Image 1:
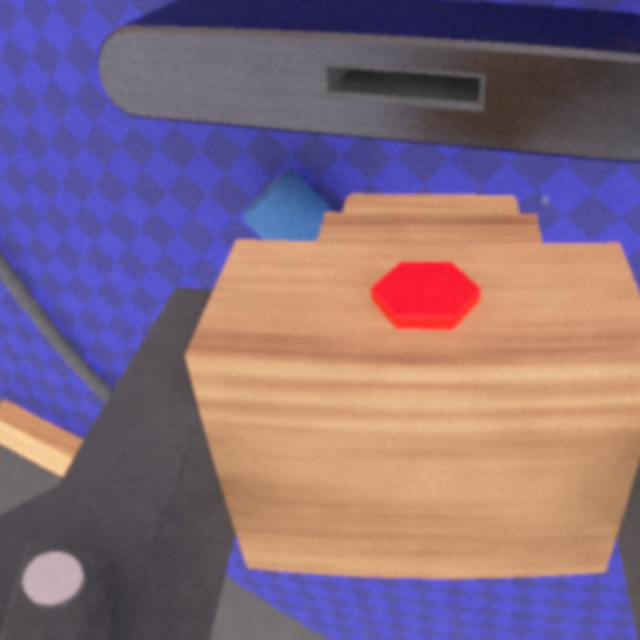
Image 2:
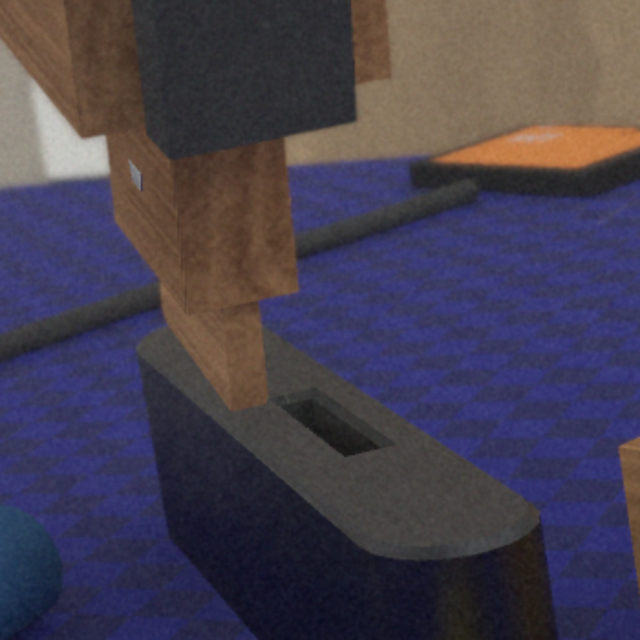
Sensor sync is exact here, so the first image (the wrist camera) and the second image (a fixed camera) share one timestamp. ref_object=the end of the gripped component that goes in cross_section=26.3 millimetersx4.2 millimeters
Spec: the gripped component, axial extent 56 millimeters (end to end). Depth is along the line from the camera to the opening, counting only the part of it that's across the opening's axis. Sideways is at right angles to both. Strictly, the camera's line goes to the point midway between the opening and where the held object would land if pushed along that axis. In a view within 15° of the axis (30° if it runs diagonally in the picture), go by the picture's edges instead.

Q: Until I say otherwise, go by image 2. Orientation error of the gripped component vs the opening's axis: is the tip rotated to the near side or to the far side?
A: Far side
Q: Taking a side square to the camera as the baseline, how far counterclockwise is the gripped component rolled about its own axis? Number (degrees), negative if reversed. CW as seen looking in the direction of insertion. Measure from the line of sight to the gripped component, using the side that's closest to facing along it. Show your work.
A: Across its tip, its midline runs from [197, 365] to [230, 357]
Square to the camera, that would run from [196, 363] to [231, 359]
So it's rolled about 15° counterclockwise
=> 15
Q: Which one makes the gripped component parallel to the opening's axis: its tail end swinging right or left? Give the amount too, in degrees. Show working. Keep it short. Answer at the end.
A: Tip at [213, 361]
20 mm back along its center line: [196, 199]
If it were straight, that would be at [184, 191]
The difference has a component of 10.8 px right
At about 8.96 px/mm, that's 10.8 / 8.96 = 1.2 mm
Its tail end leans asin(1.2 / 20) = 3° that way, so its tip points left
=> 3° left
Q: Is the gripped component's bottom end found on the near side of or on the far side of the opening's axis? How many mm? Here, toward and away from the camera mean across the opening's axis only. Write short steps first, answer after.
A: Image 2: tip at [213, 361], opening at [329, 420]
Image 1: tip at [431, 206], opening at [399, 86]
Let g be the gap along the axis, d the offset away from image 2's camera, and s the offset to the right in image 2
s ≈ -12.1 mm
In image 2 it looks 8.4 mm out along the axis: 0.95 g + 0.3 d + 0.01 s = 8.4
In image 1 it looks 15.2 mm across the axis (right is positive): -0.94 d - 0.34 s = 15.2
Solving: g = 12.7 mm, d = -11.8 mm
=> 11.8 mm to the near side
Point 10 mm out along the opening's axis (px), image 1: [383, 108]
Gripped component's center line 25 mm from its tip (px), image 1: [429, 301]
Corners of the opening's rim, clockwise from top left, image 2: [277, 398], [310, 390], [386, 444], [349, 453]
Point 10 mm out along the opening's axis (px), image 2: [316, 340]
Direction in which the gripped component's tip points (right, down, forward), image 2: [0.13, 0.93, 0.34]
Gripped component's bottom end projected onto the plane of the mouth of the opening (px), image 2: [231, 466]
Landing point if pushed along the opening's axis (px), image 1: [447, 170]
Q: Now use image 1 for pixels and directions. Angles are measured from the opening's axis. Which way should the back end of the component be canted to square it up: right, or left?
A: It should be canted left.
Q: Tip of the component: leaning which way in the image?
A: Left
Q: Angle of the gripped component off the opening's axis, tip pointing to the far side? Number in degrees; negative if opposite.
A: 6
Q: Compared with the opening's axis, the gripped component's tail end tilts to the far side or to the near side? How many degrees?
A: 6° to the near side
